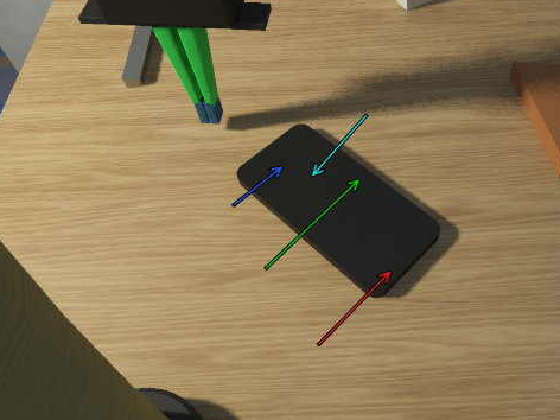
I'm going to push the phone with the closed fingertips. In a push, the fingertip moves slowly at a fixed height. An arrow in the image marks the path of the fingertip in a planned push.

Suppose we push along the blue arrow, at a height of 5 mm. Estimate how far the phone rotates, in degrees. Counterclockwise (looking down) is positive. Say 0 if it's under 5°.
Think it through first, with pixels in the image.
The push goes from (233, 205) to (281, 167).
In the image, it goes mostly right.
The center of mass is at (335, 202).
The push's line passes above the center of mass.
Pushing right, above the center of mass, turns it clockwise.
Answer: -22
